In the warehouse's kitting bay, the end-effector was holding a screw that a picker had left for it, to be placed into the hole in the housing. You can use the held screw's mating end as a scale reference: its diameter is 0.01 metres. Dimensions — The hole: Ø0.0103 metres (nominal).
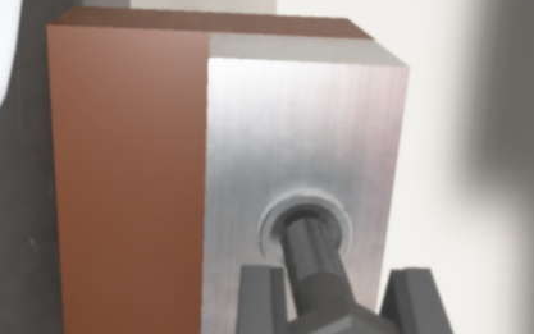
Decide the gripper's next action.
It's lined up and straight, so guide it straight in.
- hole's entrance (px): (305, 238)
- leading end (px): (306, 240)
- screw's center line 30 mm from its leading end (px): (327, 313)
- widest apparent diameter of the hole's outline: 53 px
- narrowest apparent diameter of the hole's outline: 48 px
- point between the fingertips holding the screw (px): (328, 310)
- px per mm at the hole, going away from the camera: 4.7
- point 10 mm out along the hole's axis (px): (311, 258)
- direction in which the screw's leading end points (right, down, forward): [-0.03, -0.43, 0.90]
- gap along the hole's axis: 2 mm
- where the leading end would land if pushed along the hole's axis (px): (305, 237)
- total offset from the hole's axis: 0 mm
